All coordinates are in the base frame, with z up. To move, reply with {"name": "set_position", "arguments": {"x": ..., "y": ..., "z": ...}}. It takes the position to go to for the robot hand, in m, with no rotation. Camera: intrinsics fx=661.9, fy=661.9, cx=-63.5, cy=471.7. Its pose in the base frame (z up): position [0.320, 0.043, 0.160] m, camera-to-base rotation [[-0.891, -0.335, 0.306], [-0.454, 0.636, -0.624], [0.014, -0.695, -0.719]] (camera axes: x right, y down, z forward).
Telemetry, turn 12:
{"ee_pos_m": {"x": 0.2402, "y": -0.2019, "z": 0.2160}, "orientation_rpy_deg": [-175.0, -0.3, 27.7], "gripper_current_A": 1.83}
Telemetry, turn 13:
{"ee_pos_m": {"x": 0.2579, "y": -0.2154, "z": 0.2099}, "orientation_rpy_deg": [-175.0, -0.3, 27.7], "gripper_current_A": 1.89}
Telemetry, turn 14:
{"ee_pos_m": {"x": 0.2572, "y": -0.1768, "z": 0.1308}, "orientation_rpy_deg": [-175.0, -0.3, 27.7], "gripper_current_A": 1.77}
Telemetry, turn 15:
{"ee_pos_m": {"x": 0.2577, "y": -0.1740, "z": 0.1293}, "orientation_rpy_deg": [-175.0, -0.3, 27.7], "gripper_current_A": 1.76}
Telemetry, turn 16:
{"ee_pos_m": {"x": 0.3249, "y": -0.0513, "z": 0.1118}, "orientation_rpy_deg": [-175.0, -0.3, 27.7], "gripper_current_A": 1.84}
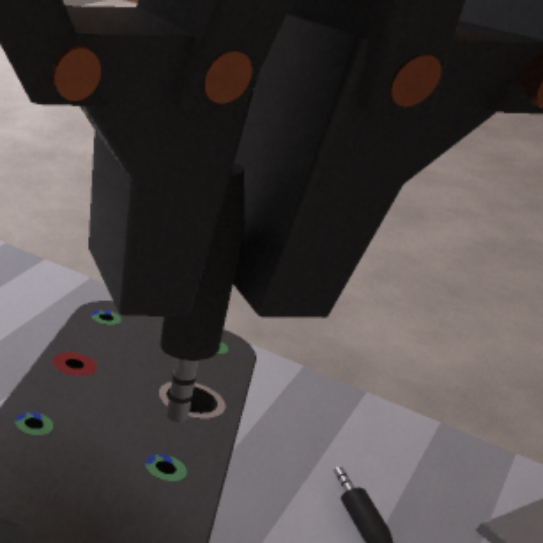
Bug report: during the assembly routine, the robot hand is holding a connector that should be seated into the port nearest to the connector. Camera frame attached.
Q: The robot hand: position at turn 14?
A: {"x": 0.2572, "y": -0.1768, "z": 0.1308}
